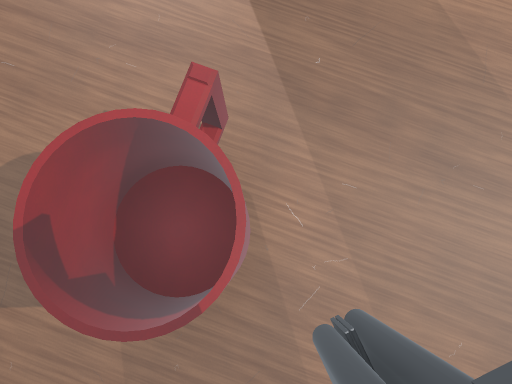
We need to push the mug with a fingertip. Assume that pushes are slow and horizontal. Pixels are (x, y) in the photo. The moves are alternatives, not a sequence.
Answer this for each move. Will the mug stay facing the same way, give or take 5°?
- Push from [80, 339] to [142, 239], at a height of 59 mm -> Yes
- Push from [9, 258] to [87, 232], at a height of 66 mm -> Yes
